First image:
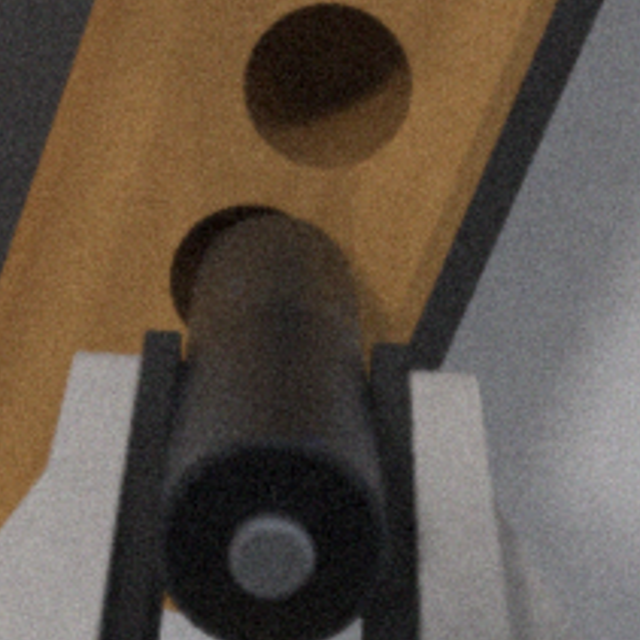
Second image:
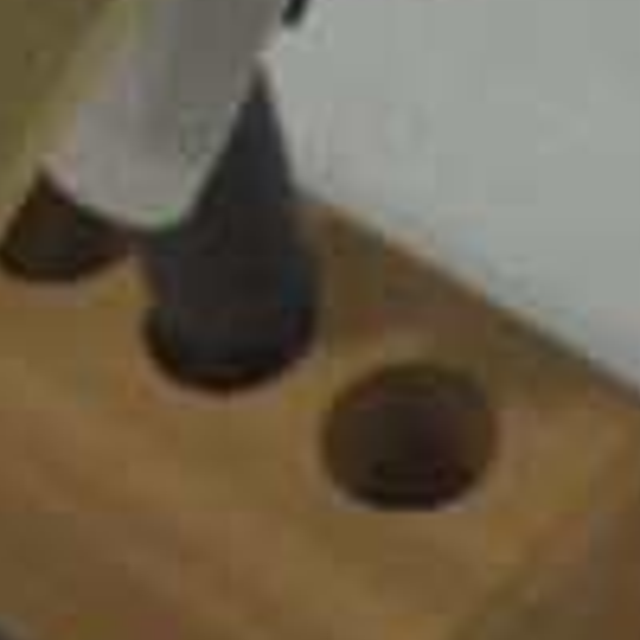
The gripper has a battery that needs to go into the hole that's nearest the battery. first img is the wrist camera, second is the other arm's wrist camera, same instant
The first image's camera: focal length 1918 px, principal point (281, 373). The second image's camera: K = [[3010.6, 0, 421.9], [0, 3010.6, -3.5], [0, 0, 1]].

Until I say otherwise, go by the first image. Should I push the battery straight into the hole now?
Not yet. Tilt the battery's back end 4.3° further from the camera, pivoting on its tip. Move the battery 1.6 mm to the left. Then guide it straight in.
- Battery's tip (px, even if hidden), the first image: (274, 290)
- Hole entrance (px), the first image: (250, 282)
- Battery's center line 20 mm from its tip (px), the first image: (273, 383)
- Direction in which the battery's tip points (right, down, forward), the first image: [0.00, -0.30, 0.95]
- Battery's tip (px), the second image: (235, 284)
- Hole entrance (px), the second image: (230, 322)
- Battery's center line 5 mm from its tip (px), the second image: (219, 231)
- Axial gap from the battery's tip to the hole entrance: 1.7 mm
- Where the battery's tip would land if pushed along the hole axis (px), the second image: (238, 301)
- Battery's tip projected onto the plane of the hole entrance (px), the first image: (275, 282)
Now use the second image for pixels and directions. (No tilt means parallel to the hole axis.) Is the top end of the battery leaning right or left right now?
Left
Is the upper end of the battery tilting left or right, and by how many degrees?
Left, 3.5 degrees
